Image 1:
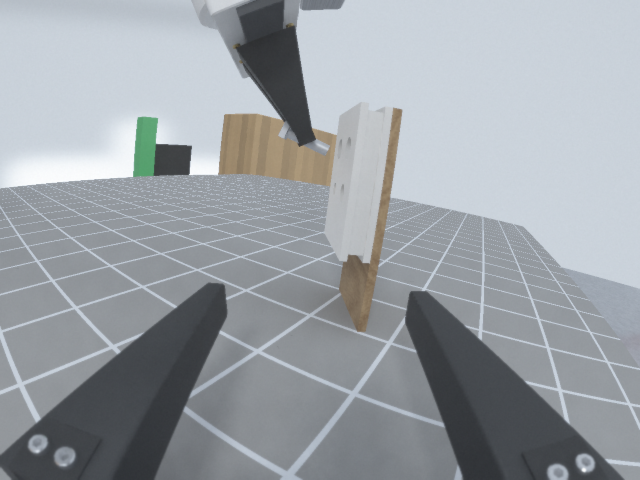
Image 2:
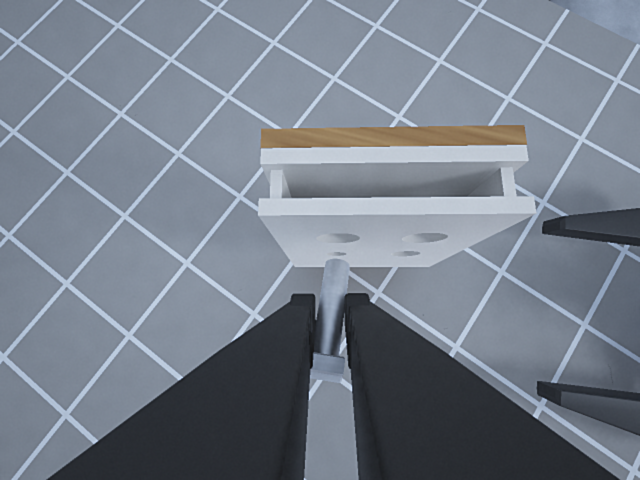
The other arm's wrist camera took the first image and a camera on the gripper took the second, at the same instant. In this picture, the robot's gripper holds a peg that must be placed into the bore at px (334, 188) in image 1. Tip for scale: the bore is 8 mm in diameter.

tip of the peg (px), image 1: (327, 150)
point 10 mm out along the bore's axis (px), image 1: (319, 186)
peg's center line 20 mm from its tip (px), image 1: (300, 137)
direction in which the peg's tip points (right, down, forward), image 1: [0.89, 0.44, 0.10]
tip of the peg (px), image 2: (337, 264)
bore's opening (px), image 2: (336, 254)
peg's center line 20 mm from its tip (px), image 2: (328, 327)
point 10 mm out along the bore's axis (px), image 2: (336, 279)
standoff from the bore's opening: 8 mm
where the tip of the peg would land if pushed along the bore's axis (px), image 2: (337, 240)
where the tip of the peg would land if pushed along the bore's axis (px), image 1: (339, 152)
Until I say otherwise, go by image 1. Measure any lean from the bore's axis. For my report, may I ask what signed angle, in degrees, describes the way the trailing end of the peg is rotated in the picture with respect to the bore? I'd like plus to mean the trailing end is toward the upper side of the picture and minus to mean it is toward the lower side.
+20°
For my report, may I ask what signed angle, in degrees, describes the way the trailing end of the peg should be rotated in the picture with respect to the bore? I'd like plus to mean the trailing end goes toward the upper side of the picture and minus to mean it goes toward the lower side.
-20°
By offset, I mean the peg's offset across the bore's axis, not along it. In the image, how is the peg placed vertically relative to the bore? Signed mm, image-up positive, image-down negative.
+24 mm
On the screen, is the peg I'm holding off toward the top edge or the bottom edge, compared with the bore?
top
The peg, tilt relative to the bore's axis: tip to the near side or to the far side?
near side
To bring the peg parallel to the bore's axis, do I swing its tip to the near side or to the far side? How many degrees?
8° to the far side
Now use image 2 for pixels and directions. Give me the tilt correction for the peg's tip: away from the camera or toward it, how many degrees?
Toward the camera, 20°
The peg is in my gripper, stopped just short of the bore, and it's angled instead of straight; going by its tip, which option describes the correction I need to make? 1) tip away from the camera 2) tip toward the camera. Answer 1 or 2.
2
